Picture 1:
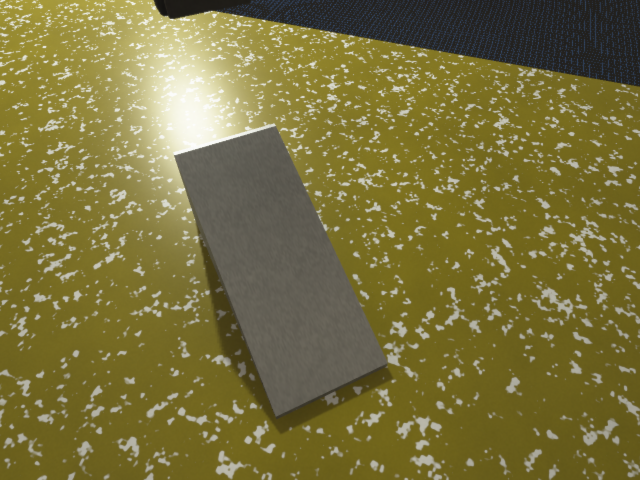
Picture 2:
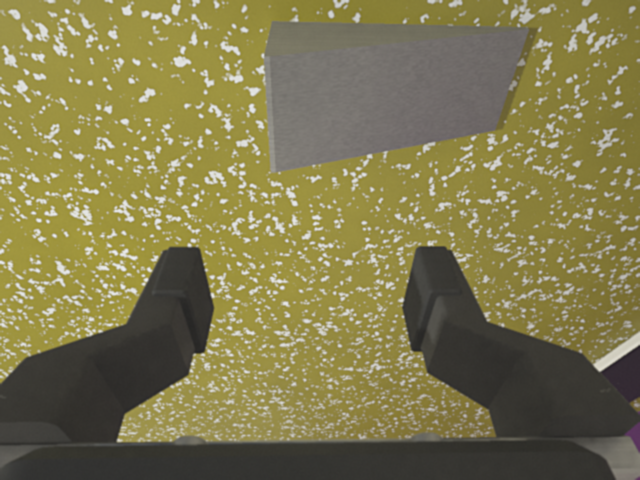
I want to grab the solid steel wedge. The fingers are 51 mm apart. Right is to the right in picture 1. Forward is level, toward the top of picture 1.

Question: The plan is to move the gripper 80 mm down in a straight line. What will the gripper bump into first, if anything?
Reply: Nothing
